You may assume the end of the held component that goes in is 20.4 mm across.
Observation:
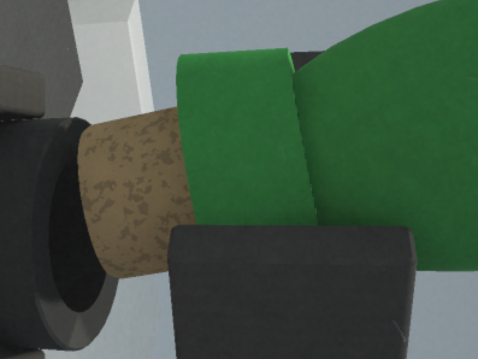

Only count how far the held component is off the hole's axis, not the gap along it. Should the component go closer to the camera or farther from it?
Farther
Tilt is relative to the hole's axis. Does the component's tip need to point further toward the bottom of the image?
No
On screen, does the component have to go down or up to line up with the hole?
Down
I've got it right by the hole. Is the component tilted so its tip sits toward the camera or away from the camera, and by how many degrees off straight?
Tip toward the camera, 8.2°
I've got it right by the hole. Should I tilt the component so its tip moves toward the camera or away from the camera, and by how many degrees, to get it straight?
Tip away from the camera, 8.2°
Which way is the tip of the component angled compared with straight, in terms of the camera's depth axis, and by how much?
Toward the camera, 8.2°
